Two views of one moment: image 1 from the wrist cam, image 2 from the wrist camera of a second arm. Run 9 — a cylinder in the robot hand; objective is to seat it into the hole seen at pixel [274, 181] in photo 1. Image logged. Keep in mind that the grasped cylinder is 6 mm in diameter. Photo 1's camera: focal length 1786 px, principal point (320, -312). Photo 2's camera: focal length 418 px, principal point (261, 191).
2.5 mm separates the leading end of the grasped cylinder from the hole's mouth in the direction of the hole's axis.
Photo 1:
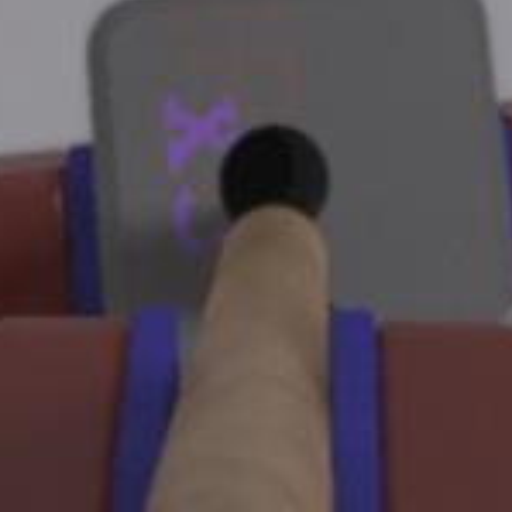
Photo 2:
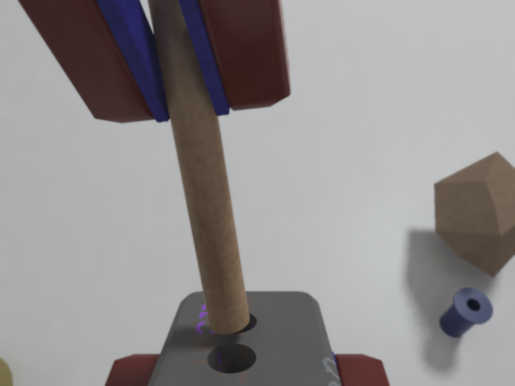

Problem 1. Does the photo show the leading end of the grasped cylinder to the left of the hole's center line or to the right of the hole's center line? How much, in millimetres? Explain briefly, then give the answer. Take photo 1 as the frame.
Tip at (274, 260), hole at (274, 181)
Gap along the axis ≈ 2.5 mm
Pushed straight in, it lands at (270, 256)
Its miss has a component of 3.3 px to the left
Scale that way ≈ 16.76 px/mm
Offset = 3.3 / 16.76 = 0.2 mm
Answer: 0.2 mm left
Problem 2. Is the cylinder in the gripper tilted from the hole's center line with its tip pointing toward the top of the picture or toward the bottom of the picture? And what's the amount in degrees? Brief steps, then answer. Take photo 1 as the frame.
Tip at (274, 260)
30 mm back along its center line: (256, 395)
If it were straight, that would be at (340, 324)
The difference has a component of 71.2 px toward the bottom of the picture
At about 25.46 px/mm, that's 71.2 / 25.46 = 2.8 mm
Its tail end leans asin(2.8 / 30) = 5° that way, so its tip points toward the top of the picture
Answer: 5° up
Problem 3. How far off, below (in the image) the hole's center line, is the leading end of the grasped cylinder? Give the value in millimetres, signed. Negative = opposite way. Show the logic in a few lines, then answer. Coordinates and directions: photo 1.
Tip at (274, 260), hole at (274, 181)
Gap along the axis ≈ 2.5 mm
Pushed straight in, it lands at (270, 256)
Its miss has a component of 74.9 px toward the bottom of the picture
Scale that way ≈ 17.41 px/mm
Offset = 74.9 / 17.41 = 4.3 mm
Answer: 4.3
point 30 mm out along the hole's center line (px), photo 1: (337, 213)
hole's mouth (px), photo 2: (235, 321)
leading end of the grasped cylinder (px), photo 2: (229, 321)
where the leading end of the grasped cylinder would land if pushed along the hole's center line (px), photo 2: (229, 336)
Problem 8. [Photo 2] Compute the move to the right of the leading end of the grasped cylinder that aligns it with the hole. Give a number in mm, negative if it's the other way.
1.0
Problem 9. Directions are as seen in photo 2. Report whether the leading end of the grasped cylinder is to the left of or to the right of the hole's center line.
left
